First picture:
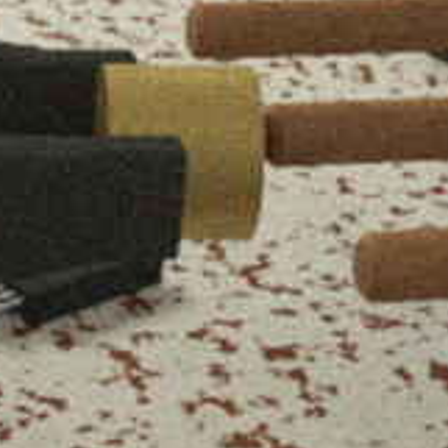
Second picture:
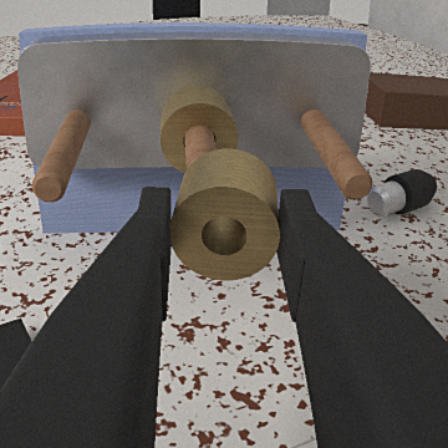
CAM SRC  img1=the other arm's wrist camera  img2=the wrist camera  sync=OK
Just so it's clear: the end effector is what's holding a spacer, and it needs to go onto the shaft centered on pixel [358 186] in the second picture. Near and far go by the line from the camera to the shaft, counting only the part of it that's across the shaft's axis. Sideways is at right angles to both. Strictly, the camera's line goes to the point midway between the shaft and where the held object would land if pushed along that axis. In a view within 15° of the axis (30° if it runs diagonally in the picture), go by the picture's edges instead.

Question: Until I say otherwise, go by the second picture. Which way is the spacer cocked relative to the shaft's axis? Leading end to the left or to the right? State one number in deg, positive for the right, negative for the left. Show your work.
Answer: Leading end at [228, 192]
10 mm back along its center line: [226, 214]
If it were straight, that would be at [233, 213]
The difference has a component of 6.2 px to the left
At about 4.58 px/mm, that's 6.2 / 4.58 = 1.4 mm
Its back end leans asin(1.4 / 10) = 8° that way, so its leading end points to the right
Answer: 8
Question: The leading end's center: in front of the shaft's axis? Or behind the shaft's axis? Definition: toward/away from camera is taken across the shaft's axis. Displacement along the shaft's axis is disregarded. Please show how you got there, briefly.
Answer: The second picture: leading end at [228, 192], shaft at [358, 186]
The first picture: leading end at [250, 153], shaft at [361, 267]
Let g be the gap along the axis, d the offset away from the second picture's camera, and s the offset to the right in the second picture
s ≈ -29.0 mm
In the second picture it looks -15.4 mm out along the axis: 0.54 g + 0.83 d + 0.17 s = -15.4
In the first picture it looks 13.0 mm out along the axis: 0.94 g - 0.33 s = 13.0
Solving: g = 3.6 mm, d = -15.0 mm
Answer: In front
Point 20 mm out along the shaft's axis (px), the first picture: [192, 276]
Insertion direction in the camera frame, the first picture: [0.99, -0.04, 0.12]
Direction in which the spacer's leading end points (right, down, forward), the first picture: [1.00, 0.01, -0.01]
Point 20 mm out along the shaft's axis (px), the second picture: [384, 228]
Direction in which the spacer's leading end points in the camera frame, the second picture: [0.10, -0.56, 0.82]
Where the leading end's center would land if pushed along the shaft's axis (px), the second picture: [227, 185]
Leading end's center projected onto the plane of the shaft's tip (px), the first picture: [277, 152]
